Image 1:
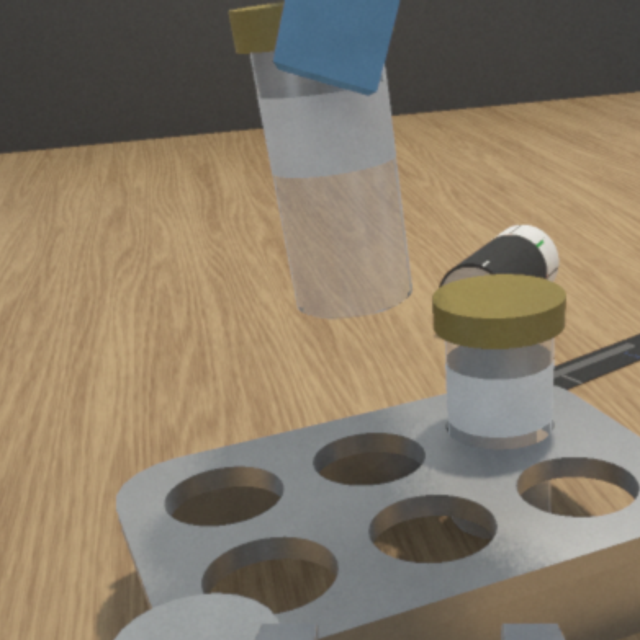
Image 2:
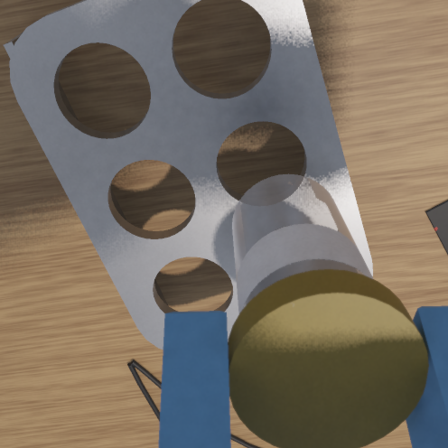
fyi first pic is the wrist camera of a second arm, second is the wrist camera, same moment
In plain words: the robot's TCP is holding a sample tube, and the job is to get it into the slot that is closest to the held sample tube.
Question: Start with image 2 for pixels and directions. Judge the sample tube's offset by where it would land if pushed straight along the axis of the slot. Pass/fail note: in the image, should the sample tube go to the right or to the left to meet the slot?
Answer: To the left
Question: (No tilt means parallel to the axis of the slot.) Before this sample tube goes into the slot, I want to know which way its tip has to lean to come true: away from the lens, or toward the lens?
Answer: Toward the lens
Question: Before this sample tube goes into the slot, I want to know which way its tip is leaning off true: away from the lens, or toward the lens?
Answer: Away from the lens
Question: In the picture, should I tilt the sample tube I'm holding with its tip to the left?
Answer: No
